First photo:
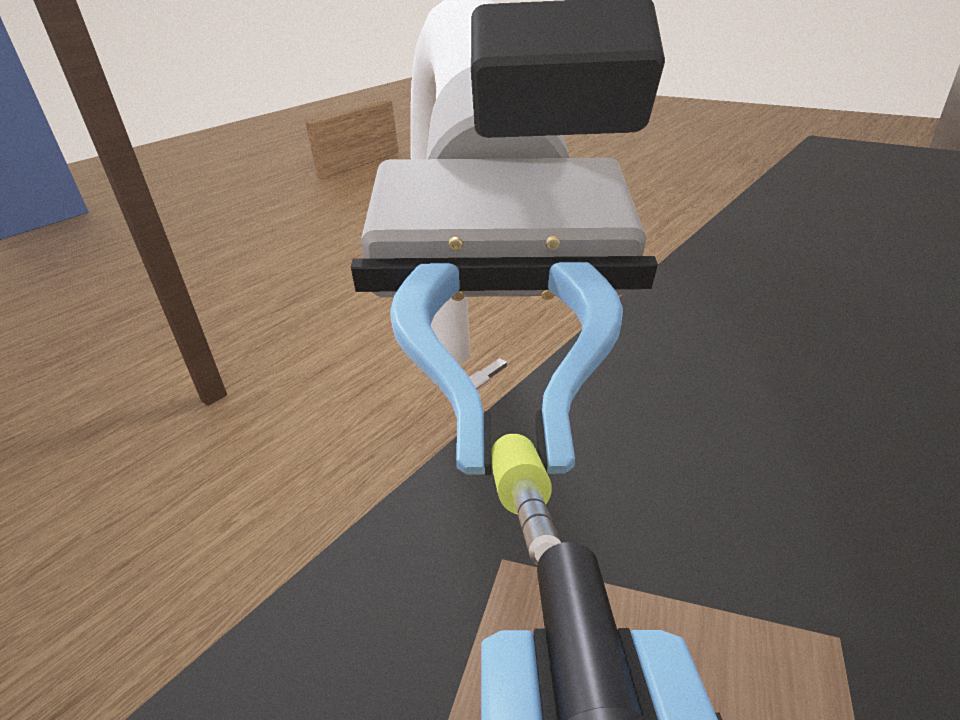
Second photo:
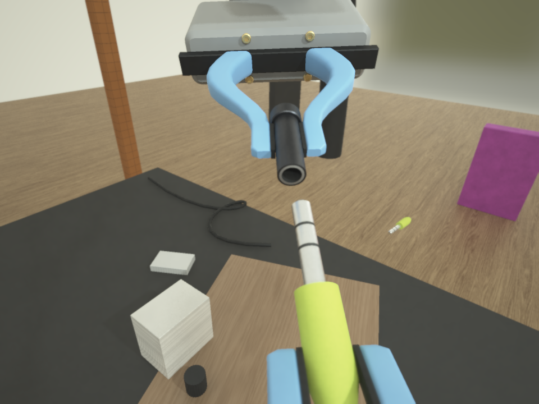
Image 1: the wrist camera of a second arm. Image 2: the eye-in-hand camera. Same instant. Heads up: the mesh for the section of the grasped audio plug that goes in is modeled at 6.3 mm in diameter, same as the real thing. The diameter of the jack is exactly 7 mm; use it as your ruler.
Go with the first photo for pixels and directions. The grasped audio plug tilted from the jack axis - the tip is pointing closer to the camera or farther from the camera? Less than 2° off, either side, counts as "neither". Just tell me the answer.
closer
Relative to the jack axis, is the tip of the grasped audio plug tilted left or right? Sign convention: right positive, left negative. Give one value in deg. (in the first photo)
5
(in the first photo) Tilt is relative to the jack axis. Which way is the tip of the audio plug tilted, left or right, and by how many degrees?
Right, 5 degrees
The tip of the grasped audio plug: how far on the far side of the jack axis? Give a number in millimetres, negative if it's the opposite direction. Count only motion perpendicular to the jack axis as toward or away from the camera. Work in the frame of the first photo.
3.8
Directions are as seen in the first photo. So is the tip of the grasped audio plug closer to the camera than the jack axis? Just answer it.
no
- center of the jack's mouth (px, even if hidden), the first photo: (567,568)
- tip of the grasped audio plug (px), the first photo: (546,553)
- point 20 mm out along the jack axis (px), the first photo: (553,500)
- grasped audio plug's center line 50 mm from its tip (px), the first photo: (514,460)
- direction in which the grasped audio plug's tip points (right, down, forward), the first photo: [0.06, 0.17, -0.98]
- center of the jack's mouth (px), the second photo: (291,175)
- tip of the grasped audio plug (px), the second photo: (300,203)
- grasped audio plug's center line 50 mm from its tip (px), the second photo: (330,368)
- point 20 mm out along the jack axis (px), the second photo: (296,218)
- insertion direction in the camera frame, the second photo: [-0.03, -0.72, 0.70]
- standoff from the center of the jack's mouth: 9.4 mm
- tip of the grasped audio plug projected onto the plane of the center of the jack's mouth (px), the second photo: (297,184)
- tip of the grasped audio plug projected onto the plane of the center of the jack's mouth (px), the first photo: (552,589)
